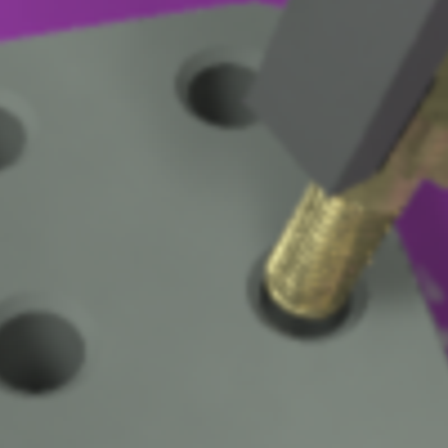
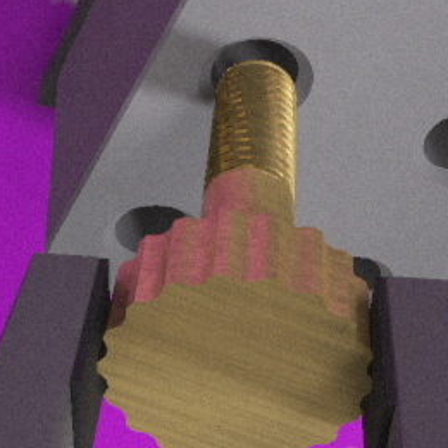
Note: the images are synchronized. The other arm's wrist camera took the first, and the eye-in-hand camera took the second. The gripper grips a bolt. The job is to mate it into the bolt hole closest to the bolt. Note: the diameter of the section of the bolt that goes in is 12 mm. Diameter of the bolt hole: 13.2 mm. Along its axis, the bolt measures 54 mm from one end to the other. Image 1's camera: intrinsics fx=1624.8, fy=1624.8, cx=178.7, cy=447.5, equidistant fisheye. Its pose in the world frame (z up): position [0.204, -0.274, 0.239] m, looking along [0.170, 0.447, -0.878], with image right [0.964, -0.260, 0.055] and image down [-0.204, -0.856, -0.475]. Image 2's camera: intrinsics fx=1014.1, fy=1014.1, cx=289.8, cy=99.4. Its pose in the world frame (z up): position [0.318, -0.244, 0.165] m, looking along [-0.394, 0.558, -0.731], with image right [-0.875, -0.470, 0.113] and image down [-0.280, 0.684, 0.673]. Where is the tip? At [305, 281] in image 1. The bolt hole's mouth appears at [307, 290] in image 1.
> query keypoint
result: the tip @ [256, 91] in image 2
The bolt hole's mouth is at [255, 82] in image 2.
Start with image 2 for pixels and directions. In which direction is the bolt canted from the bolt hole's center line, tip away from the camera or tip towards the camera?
away
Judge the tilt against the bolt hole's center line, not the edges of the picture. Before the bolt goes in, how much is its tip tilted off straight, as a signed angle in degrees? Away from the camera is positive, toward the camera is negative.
+10°
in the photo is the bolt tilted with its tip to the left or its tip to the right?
right
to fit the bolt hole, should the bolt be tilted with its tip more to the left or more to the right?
left
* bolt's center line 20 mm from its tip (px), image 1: [353, 201]
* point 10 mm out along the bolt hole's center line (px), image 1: [316, 249]
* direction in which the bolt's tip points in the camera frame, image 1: [-0.25, 0.43, 0.87]
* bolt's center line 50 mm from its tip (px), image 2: [238, 348]
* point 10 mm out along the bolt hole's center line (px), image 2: [262, 129]
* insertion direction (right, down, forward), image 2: [-0.11, -0.67, 0.73]
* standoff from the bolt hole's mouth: 1 mm
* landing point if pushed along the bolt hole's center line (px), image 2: [255, 86]
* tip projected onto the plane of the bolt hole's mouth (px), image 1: [304, 286]
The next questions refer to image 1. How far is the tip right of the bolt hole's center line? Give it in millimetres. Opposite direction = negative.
-1
